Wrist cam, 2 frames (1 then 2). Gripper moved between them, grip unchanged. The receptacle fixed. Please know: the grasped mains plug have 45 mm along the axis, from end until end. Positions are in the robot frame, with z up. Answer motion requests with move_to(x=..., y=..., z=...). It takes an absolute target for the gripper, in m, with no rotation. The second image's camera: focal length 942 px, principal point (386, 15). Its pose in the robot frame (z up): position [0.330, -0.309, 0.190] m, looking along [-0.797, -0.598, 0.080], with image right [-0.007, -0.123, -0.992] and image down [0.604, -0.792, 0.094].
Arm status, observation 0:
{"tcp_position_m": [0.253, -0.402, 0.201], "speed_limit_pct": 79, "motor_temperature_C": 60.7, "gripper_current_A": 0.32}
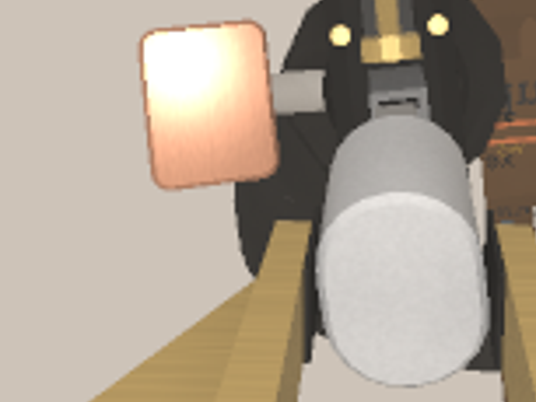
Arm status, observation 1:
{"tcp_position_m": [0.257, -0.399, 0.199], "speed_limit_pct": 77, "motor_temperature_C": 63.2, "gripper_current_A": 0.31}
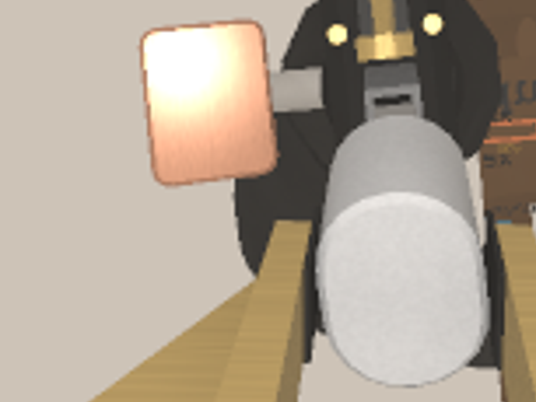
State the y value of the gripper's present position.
-0.399 m
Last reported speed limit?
77%
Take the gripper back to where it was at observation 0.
move_to(x=0.253, y=-0.402, z=0.201)
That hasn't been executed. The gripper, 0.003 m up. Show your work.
Now at [0.257, -0.399, 0.199]
Move by [0.000, 0.000, 0.003]
x: 0.257 + 0.000 = 0.257
y: -0.399 + 0.000 = -0.399
z: 0.199 + 0.003 = 0.202
So: move_to(x=0.257, y=-0.399, z=0.202)
